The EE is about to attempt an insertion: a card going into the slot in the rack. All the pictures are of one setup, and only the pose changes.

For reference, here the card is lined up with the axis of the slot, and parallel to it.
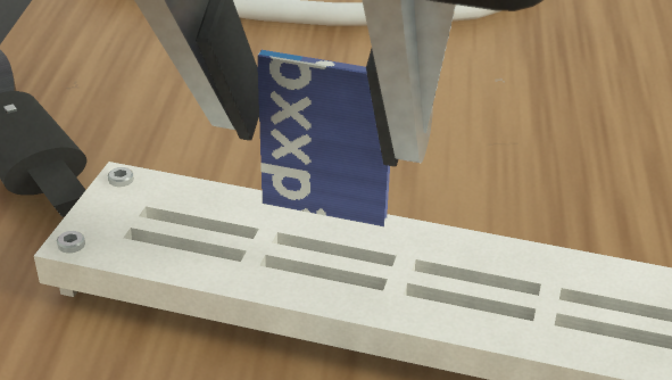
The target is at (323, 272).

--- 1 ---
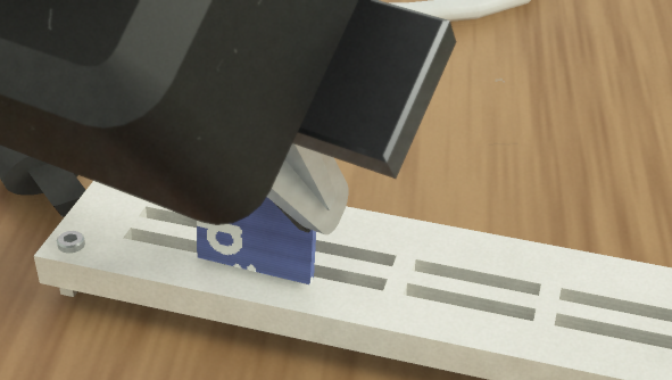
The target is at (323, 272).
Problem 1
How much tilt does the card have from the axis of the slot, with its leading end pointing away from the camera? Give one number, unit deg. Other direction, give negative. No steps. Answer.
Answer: -7
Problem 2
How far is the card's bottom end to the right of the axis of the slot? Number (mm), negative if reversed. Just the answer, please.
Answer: -13.5
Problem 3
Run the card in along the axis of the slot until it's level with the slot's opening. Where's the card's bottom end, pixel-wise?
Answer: (255, 273)
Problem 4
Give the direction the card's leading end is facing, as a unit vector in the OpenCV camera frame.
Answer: [-0.07, 0.83, 0.55]

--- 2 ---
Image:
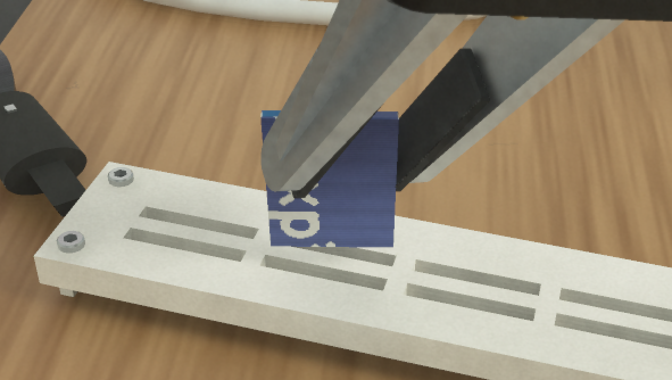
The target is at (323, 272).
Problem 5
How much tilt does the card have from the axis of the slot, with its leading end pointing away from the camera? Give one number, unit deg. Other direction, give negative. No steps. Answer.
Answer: +6
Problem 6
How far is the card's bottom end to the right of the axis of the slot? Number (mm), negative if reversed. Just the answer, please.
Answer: +1.7
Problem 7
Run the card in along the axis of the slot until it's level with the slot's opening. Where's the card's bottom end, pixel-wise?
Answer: (331, 267)
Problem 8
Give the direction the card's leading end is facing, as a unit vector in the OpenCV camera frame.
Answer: [0.00, 0.69, 0.73]

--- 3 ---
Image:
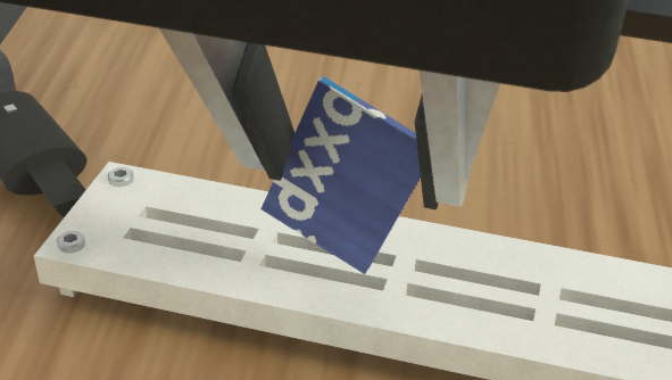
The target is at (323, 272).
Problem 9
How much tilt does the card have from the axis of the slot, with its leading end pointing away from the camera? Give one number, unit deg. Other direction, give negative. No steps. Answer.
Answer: +3
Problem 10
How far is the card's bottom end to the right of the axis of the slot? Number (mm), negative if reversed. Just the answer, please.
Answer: -1.8
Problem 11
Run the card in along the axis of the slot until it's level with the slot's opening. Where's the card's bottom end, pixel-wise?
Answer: (314, 270)
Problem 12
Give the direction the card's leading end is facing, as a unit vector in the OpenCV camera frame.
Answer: [-0.38, 0.68, 0.63]
